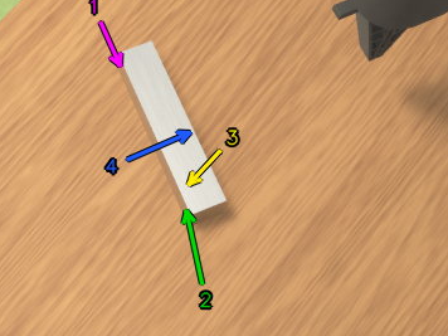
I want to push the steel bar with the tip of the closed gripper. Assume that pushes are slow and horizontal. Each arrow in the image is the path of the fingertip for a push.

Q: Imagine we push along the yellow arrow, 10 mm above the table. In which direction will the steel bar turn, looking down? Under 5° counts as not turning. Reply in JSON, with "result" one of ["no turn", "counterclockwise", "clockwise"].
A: {"result": "clockwise"}
